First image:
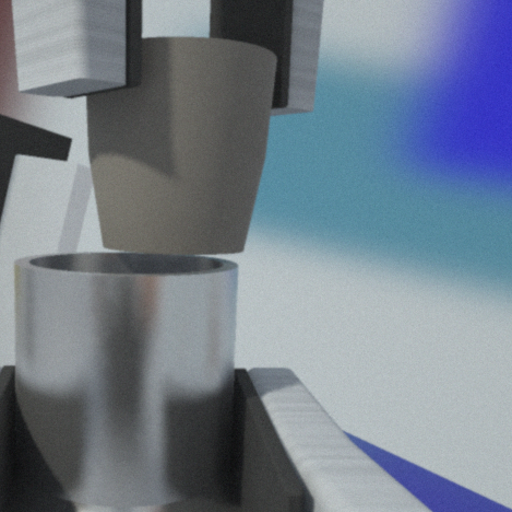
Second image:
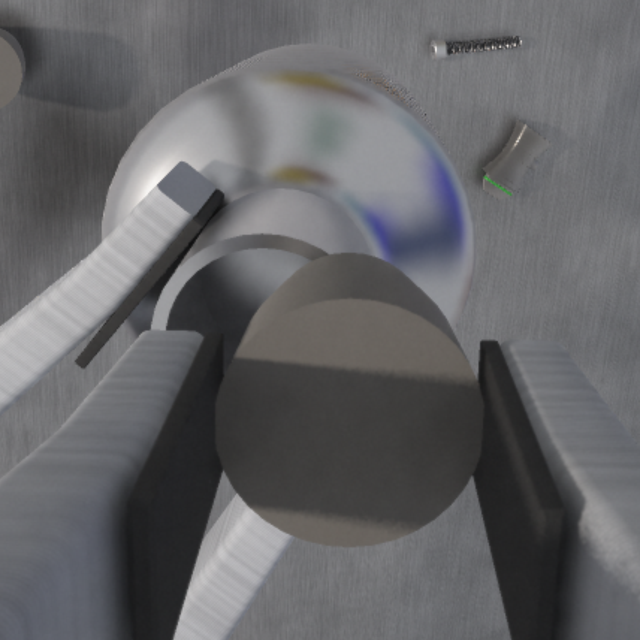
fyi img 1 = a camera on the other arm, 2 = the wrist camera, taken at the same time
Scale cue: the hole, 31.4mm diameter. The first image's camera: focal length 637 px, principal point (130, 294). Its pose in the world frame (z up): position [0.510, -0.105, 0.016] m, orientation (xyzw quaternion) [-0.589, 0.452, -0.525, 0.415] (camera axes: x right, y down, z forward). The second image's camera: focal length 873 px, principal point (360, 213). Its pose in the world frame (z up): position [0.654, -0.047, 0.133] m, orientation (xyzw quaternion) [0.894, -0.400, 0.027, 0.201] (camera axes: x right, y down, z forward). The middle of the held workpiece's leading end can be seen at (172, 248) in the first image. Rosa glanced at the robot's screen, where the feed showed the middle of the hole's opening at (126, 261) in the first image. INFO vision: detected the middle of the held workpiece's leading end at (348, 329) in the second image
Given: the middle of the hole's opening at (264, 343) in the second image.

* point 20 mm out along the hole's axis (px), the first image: (128, 135)
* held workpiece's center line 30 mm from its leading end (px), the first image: (179, 73)
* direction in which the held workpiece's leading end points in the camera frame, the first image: [-0.03, 0.99, 0.15]
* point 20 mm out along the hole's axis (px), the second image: (249, 399)
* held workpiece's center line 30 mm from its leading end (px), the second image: (349, 419)
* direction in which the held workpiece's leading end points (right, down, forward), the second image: [-0.02, -0.24, 0.97]
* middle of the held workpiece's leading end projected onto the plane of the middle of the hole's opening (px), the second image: (348, 326)
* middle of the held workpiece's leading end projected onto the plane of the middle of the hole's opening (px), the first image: (172, 255)

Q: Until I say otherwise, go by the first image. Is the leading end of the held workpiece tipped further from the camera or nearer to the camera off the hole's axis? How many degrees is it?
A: nearer, 1°

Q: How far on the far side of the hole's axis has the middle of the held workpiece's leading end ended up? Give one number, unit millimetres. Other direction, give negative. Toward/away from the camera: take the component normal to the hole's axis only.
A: +11

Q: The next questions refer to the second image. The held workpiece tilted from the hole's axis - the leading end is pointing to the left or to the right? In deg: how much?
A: left, 1°
